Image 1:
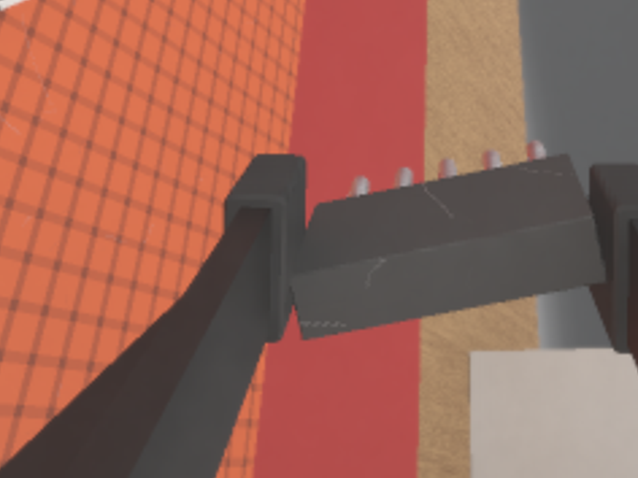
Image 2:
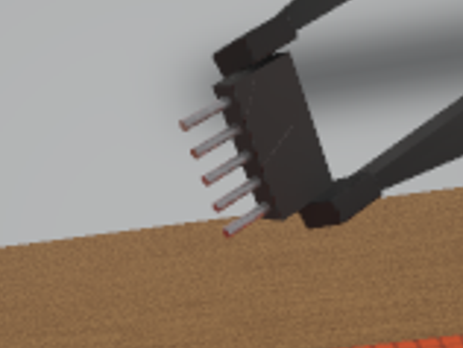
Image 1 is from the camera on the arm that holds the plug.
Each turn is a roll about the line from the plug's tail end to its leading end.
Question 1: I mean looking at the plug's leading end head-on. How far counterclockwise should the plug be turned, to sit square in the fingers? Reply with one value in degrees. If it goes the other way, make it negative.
14
